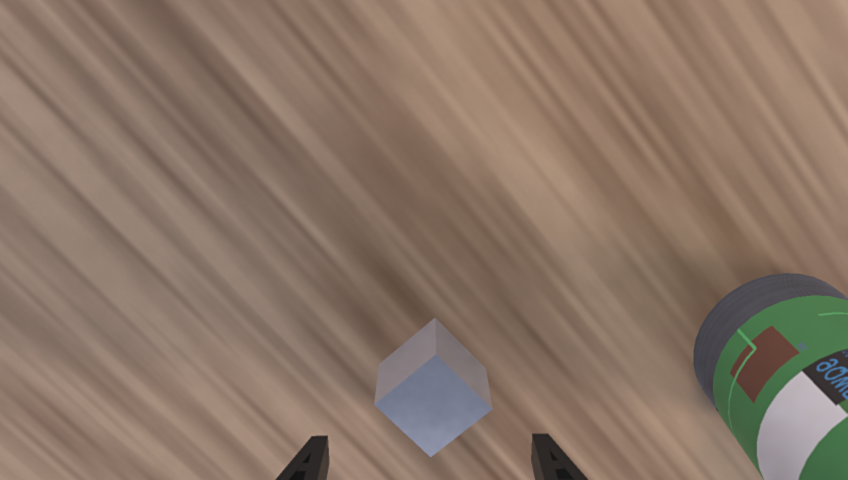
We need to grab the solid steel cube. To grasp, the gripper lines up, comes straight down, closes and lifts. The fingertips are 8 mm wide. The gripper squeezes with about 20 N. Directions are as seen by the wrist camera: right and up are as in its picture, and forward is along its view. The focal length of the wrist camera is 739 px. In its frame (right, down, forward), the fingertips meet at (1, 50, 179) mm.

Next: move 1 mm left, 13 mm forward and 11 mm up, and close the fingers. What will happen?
It's held firmly, and lifts cleanly.

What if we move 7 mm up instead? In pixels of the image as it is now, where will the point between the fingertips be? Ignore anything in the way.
(430, 421)

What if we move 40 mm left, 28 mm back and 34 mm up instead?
(234, 319)
